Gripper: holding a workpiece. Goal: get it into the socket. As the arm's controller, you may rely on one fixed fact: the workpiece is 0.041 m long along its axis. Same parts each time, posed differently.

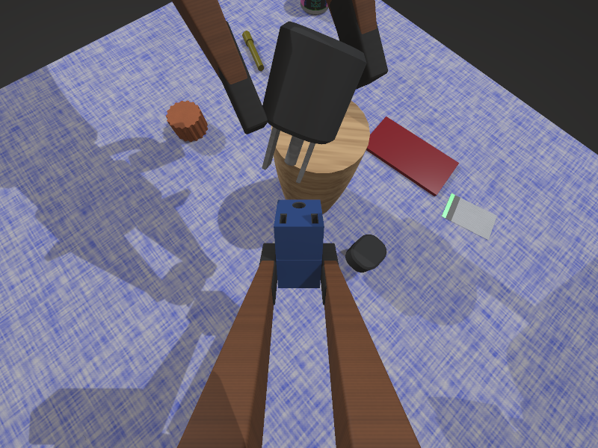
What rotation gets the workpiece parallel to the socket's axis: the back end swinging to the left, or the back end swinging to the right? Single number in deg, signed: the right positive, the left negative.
-19
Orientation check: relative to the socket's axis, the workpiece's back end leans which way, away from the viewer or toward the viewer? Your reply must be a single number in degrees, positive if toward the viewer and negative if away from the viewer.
3
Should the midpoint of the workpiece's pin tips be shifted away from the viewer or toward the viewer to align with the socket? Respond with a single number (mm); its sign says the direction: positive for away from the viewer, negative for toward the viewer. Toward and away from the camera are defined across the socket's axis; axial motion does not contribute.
0.1
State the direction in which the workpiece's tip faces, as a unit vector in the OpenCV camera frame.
[-0.32, 0.76, 0.56]

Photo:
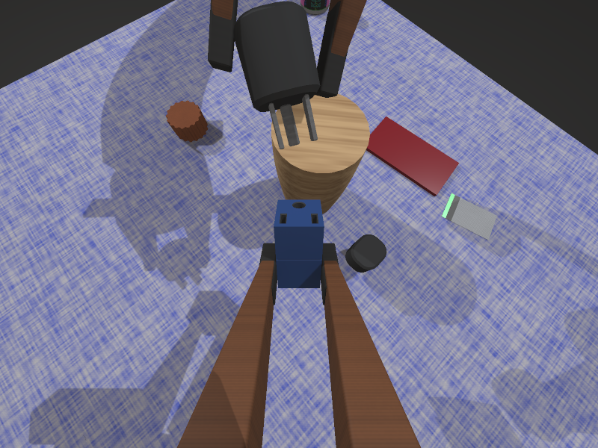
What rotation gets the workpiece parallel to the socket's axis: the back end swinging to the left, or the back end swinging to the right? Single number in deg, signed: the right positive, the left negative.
14
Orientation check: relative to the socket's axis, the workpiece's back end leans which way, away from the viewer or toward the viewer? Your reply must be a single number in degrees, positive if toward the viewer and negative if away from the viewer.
-15
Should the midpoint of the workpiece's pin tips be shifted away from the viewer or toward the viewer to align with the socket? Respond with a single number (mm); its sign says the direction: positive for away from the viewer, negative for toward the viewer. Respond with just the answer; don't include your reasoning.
-9.9
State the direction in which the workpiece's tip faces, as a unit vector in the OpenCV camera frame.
[0.24, 0.92, 0.32]

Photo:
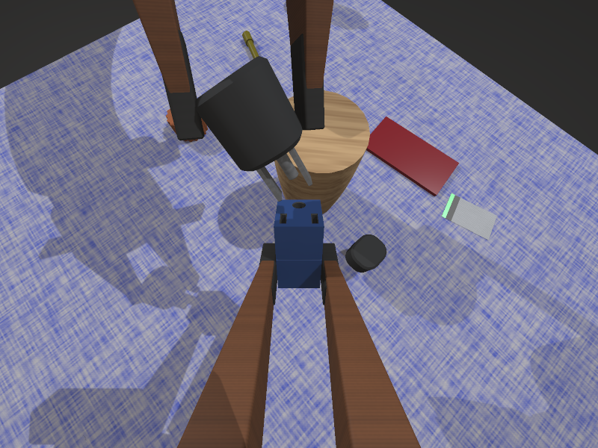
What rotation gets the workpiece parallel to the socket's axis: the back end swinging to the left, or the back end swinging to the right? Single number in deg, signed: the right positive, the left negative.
29
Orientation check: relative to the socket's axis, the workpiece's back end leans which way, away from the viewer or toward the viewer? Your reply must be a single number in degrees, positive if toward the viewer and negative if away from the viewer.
4
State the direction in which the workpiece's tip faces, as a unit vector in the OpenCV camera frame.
[0.48, 0.69, 0.54]

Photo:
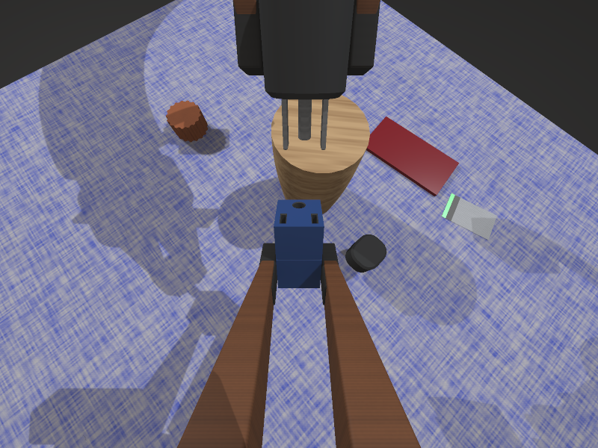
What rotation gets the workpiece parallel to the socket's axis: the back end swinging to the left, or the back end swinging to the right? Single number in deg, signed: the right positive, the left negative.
0
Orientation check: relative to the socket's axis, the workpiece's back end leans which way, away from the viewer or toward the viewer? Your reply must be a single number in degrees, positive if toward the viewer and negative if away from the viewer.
0
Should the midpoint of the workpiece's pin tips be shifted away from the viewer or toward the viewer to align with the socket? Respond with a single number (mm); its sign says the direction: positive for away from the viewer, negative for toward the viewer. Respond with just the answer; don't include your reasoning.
-2.0
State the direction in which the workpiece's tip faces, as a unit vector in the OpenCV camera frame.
[0.00, 0.83, 0.56]

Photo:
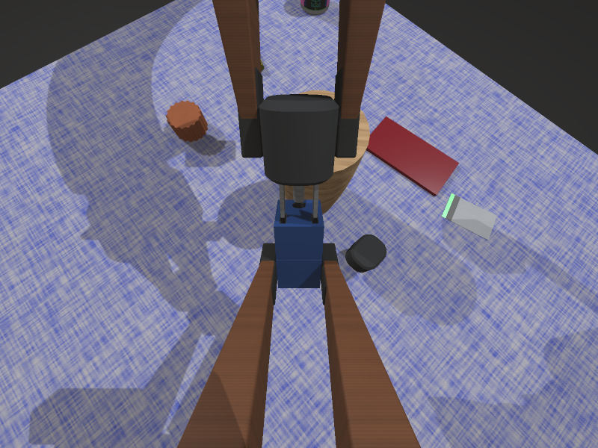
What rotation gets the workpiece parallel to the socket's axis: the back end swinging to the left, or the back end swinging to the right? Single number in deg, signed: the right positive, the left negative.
0
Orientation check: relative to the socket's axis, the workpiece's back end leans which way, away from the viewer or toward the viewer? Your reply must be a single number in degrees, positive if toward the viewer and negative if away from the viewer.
0
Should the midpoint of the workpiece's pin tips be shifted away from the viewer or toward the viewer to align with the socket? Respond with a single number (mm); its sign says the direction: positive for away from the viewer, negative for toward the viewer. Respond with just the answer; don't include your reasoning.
0.0
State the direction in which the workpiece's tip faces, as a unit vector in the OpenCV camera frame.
[0.00, 0.83, 0.56]

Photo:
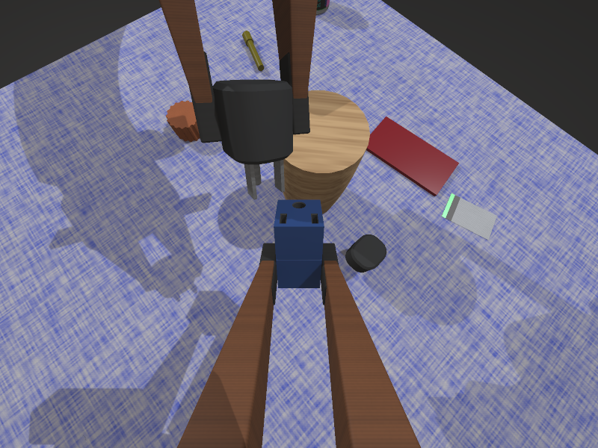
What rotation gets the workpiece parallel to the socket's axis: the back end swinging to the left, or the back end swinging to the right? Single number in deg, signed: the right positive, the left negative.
0
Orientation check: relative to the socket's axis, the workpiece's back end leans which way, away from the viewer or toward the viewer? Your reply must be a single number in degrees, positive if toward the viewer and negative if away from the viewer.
0
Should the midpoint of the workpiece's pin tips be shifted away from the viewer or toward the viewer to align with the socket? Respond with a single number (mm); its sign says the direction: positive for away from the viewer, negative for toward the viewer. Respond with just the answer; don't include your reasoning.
-11.1
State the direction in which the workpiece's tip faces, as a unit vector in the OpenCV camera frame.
[0.00, 0.83, 0.56]

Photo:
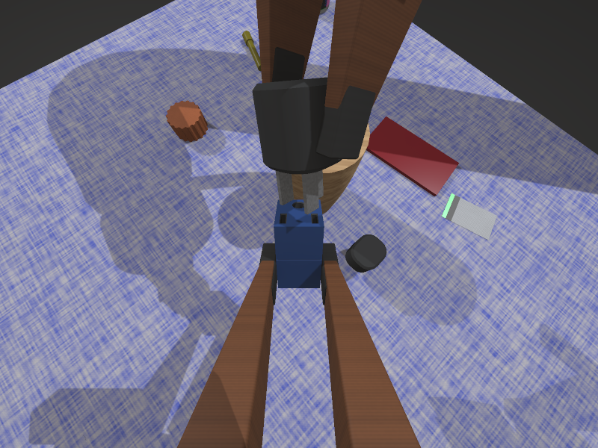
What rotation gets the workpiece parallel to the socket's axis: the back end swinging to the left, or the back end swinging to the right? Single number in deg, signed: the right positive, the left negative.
5
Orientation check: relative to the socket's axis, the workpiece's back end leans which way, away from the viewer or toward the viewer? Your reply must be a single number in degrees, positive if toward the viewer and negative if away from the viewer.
-3
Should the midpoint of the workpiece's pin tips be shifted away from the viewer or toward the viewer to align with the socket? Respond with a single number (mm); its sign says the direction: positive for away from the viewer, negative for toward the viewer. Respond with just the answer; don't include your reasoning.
4.8
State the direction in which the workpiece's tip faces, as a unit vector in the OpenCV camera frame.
[0.08, 0.85, 0.51]

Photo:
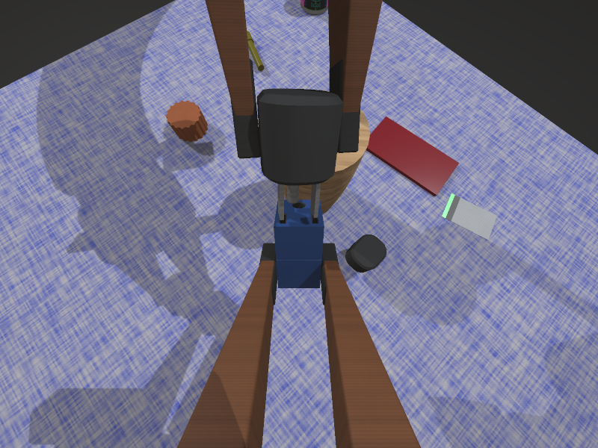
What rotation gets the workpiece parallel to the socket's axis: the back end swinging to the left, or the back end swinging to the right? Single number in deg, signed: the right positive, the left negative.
-2
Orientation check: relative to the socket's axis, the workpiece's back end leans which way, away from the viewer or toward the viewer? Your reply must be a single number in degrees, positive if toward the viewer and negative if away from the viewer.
0
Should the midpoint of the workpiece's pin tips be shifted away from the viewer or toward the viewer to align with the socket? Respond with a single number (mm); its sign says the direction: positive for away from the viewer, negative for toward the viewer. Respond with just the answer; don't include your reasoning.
4.2
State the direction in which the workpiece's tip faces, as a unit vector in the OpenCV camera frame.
[-0.03, 0.83, 0.56]
